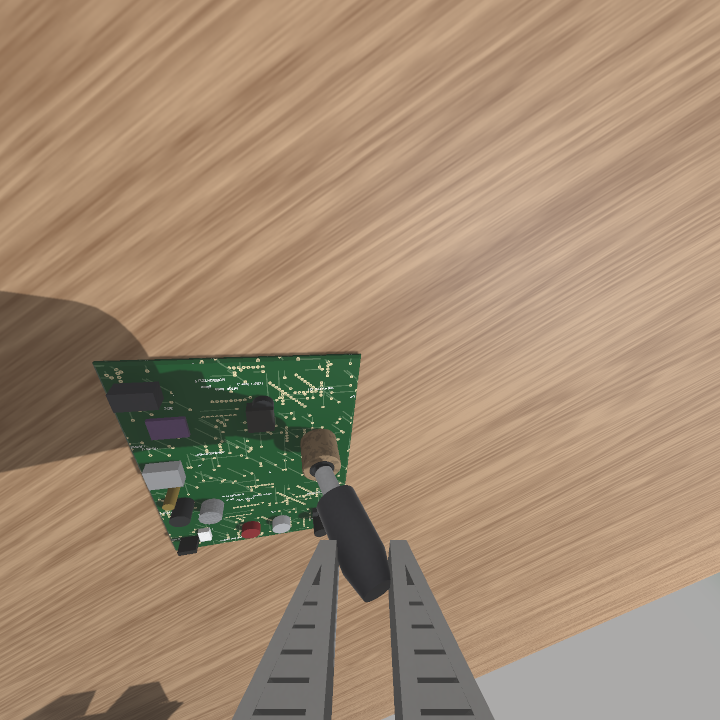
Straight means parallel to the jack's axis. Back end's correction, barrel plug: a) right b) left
b

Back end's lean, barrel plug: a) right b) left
a

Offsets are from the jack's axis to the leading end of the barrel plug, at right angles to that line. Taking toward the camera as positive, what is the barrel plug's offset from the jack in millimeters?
4 mm

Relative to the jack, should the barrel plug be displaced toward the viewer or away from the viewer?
Away from the viewer

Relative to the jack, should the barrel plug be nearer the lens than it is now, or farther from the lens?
Farther
